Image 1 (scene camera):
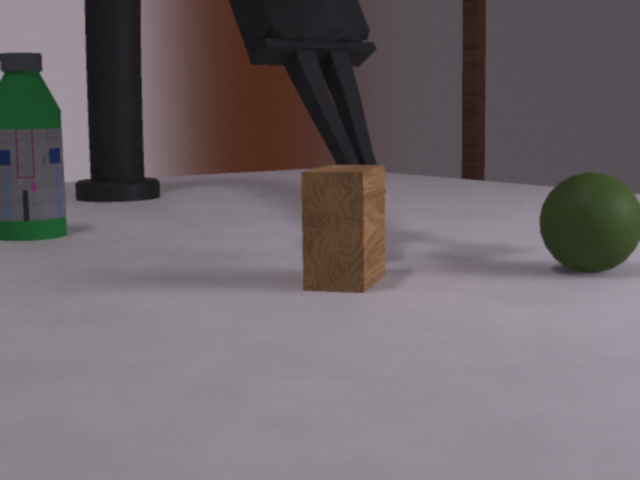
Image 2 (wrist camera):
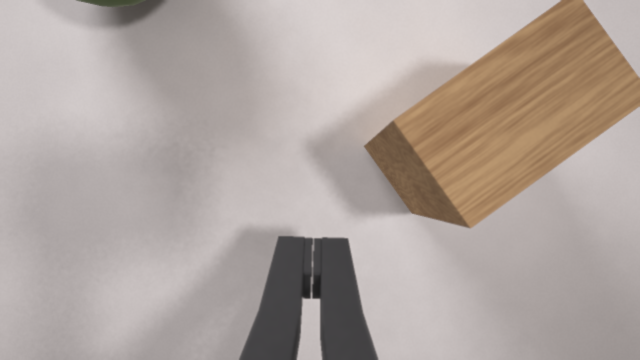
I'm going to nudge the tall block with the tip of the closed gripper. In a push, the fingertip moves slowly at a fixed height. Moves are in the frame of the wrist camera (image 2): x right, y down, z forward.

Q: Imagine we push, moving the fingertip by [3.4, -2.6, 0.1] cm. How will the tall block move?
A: It slides along with almost no turn.
